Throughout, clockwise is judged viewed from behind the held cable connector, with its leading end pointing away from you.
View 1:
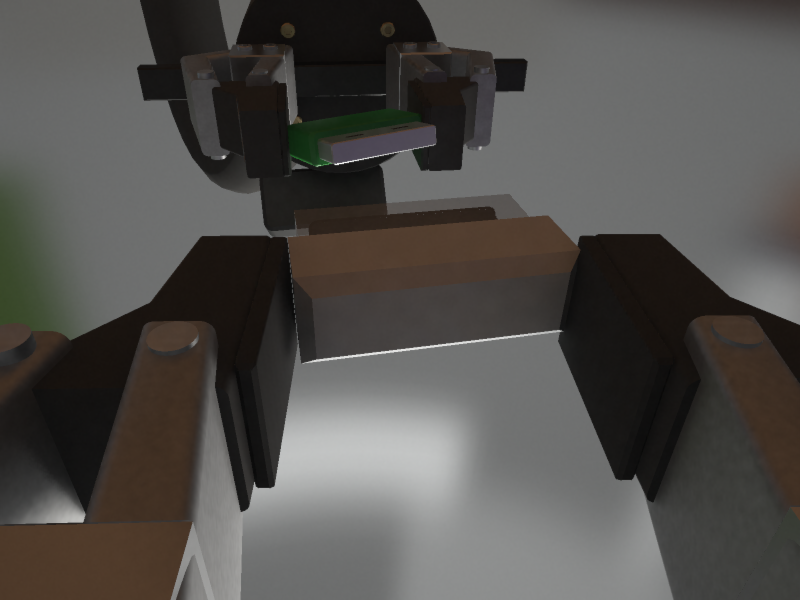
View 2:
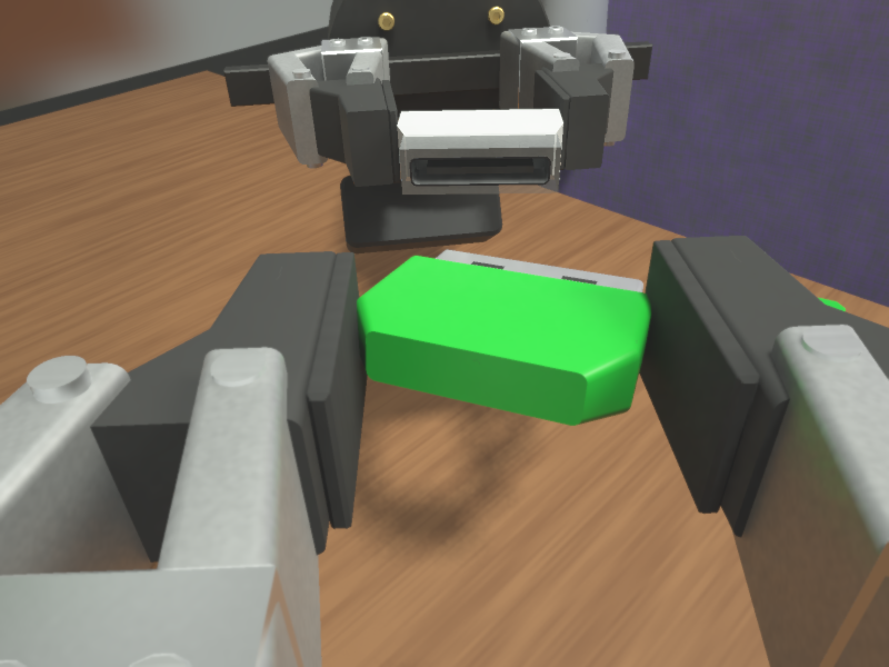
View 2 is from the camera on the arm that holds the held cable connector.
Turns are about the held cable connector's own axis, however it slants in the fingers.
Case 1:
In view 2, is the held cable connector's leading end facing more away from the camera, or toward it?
away
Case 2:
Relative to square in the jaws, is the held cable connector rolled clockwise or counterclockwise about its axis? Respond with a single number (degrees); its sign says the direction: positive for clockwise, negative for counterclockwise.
4
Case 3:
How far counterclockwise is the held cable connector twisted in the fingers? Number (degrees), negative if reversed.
-4
